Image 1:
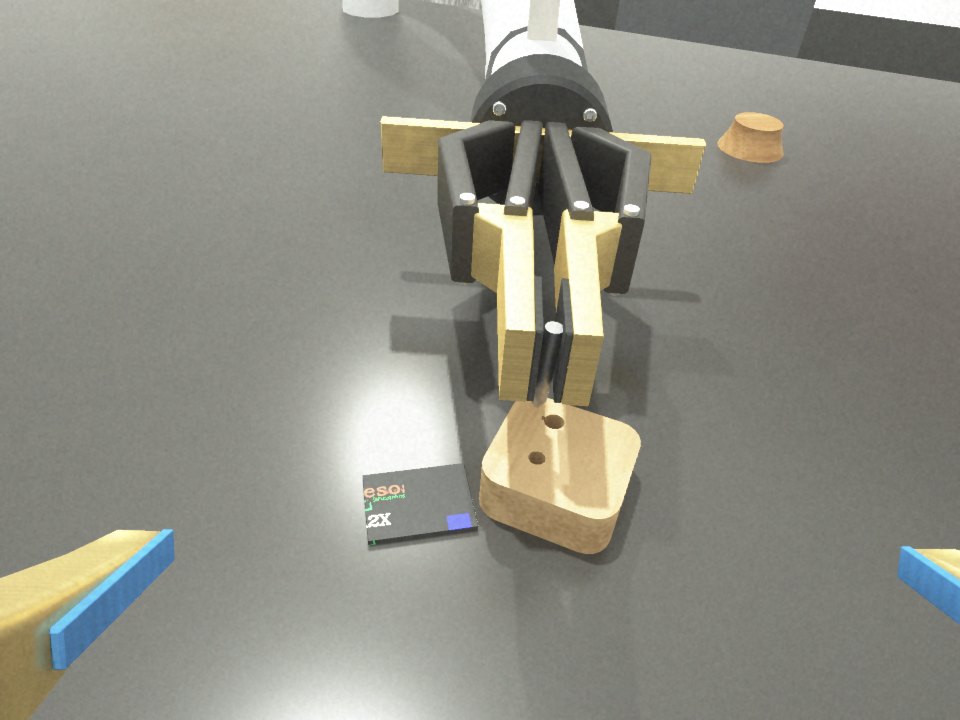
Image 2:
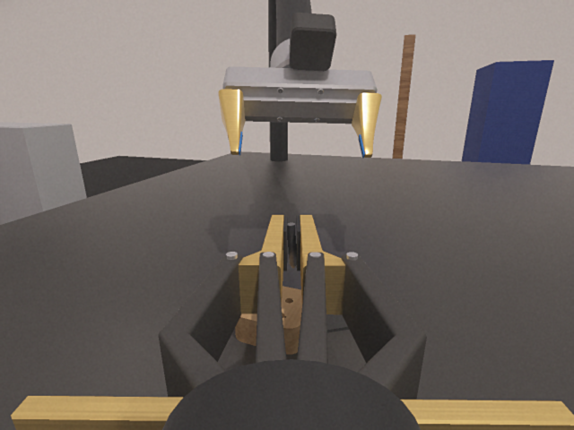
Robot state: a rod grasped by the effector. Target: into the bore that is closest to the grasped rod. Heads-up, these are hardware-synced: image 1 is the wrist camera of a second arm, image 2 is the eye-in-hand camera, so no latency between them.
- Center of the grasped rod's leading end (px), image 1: (536,405)
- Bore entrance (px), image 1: (537,457)
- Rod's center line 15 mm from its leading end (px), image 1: (546,364)
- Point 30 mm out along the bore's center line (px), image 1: (549,383)
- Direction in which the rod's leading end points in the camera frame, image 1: [-0.11, 0.75, 0.66]
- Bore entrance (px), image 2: (289,300)
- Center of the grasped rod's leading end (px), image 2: (293,267)
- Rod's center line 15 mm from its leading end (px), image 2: (292,244)
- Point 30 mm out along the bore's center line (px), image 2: (289,255)
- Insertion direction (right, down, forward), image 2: [0.00, 0.95, 0.32]
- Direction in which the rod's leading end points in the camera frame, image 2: [0.06, 0.94, 0.32]
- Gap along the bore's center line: 22.1 mm
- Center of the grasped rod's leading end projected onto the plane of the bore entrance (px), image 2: (293,300)
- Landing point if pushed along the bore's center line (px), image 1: (528,458)
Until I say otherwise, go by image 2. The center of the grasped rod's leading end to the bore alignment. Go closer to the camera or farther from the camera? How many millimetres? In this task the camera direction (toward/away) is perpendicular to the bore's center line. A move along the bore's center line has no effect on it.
0.5 mm closer
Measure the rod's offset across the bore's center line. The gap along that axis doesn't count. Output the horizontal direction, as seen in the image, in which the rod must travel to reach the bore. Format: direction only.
left
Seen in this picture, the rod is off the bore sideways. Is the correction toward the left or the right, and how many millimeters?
Toward the left, 2.5 mm
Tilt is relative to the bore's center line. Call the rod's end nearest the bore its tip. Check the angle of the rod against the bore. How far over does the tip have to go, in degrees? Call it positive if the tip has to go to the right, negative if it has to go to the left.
-3.2°
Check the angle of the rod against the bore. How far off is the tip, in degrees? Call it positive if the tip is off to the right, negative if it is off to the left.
+3.2°
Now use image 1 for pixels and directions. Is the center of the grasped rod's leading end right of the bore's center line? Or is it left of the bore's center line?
Left
